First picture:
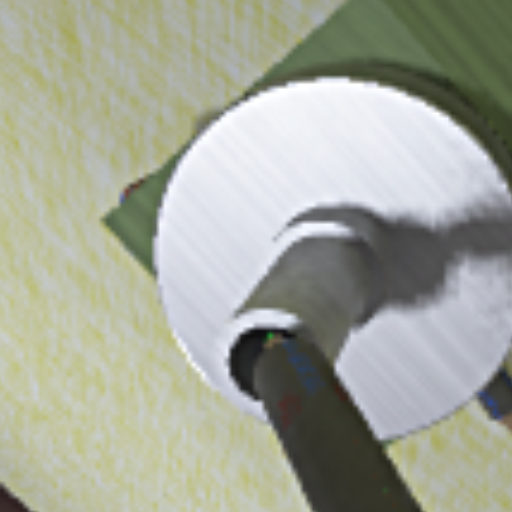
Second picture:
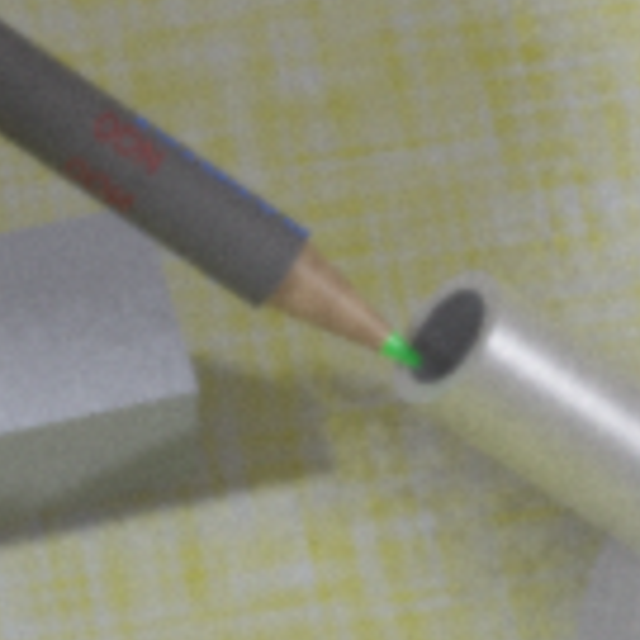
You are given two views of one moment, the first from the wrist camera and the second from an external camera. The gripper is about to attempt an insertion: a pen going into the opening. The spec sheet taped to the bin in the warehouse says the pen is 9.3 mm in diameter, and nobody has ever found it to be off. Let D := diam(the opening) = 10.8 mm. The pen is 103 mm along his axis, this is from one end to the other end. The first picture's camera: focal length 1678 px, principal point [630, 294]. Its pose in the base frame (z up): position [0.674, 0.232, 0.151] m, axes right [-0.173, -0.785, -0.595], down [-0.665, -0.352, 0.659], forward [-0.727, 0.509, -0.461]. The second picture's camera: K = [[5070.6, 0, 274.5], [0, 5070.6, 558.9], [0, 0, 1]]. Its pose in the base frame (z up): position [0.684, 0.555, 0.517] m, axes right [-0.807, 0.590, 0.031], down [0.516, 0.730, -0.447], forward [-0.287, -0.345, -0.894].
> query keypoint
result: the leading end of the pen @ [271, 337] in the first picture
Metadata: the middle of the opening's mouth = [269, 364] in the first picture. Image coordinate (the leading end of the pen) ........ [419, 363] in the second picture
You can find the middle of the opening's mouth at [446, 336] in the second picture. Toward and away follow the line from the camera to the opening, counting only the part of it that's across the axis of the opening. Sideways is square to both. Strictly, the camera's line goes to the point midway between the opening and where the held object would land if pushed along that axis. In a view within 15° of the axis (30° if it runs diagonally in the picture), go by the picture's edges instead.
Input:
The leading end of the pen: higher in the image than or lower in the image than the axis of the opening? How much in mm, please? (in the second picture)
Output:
lower, 4 mm

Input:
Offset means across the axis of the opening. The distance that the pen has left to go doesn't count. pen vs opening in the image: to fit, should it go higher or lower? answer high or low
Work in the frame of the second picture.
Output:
high

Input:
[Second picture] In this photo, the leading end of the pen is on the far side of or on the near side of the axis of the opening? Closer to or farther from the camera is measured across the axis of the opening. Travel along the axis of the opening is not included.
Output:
far side

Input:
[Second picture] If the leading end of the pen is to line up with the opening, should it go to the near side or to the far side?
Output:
near side

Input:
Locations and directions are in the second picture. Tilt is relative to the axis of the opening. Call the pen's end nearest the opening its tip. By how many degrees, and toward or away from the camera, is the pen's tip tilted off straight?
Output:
21 degrees, toward the camera.

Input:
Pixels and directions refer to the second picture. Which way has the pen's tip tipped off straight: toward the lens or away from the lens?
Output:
Toward the lens, by 21°.

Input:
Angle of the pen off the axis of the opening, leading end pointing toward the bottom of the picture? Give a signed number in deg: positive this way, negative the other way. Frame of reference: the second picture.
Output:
1
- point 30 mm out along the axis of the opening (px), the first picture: [212, 452]
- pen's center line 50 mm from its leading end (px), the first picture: [345, 473]
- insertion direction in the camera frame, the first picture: [0.01, -0.29, 0.96]
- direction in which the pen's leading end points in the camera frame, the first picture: [-0.35, -0.25, 0.90]
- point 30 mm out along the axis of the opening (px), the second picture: [221, 186]
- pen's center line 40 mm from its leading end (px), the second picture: [83, 134]
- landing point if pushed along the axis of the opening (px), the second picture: [421, 365]
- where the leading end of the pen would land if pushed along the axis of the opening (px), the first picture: [272, 336]

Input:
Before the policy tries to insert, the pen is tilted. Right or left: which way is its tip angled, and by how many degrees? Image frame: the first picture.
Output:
Left, 21 degrees
